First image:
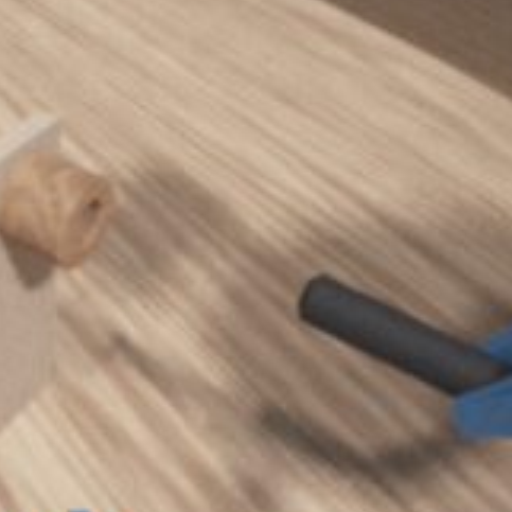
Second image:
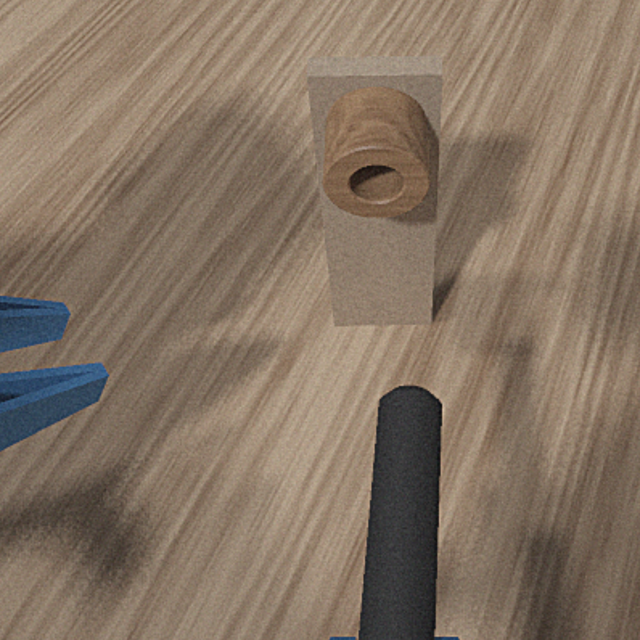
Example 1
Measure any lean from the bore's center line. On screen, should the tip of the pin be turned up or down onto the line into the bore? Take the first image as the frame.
down
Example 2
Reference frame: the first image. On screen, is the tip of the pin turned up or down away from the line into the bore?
up
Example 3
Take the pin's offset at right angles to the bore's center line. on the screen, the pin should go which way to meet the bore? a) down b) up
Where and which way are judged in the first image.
a
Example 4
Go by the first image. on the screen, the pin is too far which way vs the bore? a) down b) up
b
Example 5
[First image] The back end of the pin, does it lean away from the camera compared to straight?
No
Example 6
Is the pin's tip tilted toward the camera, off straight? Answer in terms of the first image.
No.
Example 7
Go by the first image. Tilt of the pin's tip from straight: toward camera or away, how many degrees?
Away, 3°
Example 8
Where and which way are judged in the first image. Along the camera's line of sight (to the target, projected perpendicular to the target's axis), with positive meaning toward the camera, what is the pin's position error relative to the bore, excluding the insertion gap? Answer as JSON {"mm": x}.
{"mm": -2.9}
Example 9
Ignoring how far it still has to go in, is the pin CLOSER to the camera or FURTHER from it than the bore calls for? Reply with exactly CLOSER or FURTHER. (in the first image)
FURTHER
